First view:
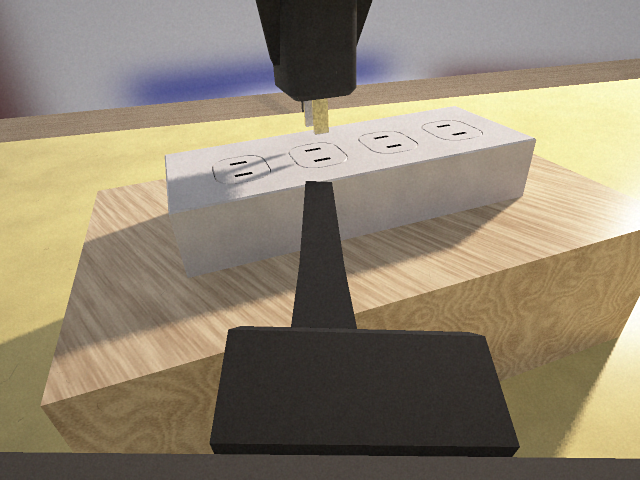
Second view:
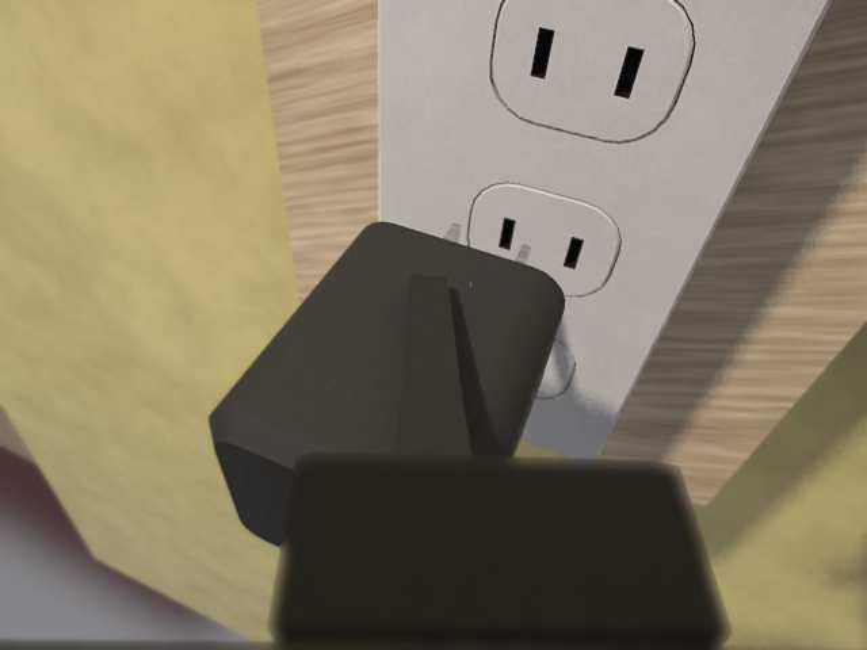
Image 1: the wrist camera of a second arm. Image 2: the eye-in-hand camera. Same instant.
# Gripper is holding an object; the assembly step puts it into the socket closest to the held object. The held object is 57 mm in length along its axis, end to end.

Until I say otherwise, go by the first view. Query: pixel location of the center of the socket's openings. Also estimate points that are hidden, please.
(317, 154)
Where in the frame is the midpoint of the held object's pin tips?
(316, 129)
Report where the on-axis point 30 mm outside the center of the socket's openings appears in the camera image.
(312, 81)
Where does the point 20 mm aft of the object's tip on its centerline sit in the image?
(314, 81)
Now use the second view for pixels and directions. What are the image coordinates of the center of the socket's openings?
(539, 243)
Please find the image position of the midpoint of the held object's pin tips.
(489, 247)
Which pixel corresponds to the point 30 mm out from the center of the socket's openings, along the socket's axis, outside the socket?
(490, 358)
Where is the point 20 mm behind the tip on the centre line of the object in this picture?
(448, 321)
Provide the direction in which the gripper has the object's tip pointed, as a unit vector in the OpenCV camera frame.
[0.38, -0.65, 0.66]
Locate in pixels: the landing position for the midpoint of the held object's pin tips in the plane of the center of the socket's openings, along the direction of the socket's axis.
(503, 221)
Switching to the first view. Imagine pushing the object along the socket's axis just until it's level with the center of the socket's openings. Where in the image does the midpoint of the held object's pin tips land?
(317, 147)
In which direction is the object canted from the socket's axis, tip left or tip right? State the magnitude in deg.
1 deg left
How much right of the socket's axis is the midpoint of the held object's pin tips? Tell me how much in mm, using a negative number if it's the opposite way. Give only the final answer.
0
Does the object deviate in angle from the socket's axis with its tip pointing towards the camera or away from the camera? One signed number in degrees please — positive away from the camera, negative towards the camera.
-1
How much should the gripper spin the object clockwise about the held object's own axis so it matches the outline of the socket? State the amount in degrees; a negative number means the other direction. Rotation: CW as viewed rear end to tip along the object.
0
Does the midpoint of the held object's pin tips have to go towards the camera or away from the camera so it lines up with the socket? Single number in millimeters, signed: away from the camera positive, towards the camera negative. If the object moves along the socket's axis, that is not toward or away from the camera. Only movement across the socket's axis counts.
-8
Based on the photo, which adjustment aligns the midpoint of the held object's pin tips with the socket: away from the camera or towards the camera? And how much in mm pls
8 mm towards
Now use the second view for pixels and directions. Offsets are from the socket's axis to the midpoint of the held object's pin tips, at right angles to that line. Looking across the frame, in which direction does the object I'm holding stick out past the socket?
To the left.
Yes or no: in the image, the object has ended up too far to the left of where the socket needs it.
Yes
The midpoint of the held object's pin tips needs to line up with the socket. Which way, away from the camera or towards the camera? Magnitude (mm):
1 mm away
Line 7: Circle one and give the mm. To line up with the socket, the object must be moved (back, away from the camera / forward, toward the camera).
Back, away from the camera, 1 mm
